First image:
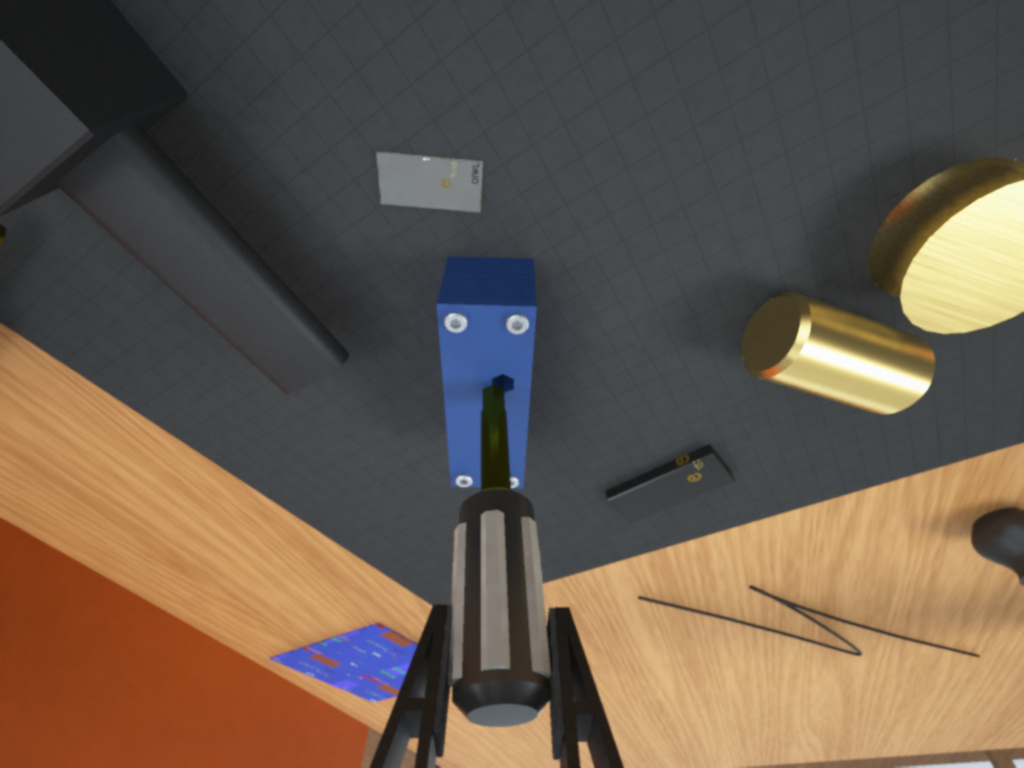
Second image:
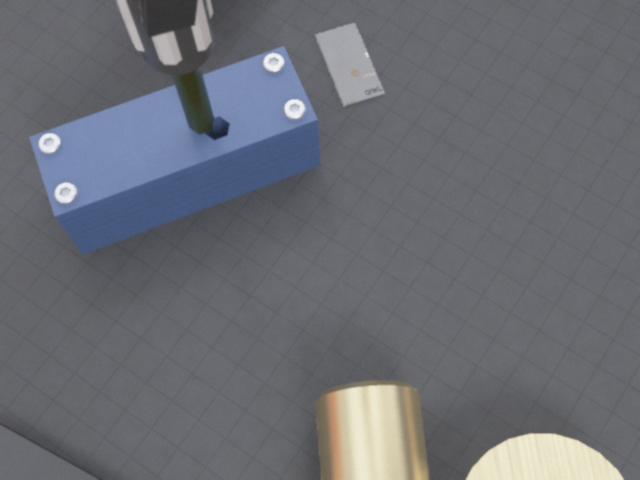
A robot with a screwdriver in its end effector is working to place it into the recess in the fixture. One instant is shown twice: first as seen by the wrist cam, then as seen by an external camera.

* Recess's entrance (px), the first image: (502, 383)
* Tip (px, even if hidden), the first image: (493, 392)
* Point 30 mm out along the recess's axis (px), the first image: (500, 451)
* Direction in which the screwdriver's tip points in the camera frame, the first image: [-0.04, -0.65, 0.76]
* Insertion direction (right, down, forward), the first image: [0.01, -0.65, 0.76]
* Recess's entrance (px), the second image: (216, 128)
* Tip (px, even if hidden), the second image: (201, 123)
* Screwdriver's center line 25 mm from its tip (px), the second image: (190, 84)
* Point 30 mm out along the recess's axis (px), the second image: (202, 75)
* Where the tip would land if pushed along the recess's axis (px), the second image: (202, 124)
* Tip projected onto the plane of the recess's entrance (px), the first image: (493, 392)
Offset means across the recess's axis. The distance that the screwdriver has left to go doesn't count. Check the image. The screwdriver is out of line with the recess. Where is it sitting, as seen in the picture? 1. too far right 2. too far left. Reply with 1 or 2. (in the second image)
2
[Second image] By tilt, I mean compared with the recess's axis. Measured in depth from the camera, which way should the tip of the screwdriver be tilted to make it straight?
Toward the camera
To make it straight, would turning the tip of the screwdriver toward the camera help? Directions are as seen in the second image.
Yes
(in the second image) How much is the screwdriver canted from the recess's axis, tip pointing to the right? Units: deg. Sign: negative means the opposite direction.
-0.2
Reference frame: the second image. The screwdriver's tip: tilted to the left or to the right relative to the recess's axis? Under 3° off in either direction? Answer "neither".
neither
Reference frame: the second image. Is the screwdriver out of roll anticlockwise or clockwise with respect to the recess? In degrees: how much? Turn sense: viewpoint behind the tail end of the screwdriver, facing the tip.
0.4° anticlockwise
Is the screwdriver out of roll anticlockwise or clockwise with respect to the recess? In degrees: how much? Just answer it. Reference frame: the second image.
0.4° anticlockwise
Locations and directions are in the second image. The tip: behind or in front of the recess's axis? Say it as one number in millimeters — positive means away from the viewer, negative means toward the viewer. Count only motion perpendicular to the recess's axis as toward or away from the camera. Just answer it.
2.8
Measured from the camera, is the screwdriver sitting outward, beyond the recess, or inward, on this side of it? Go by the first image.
Outward
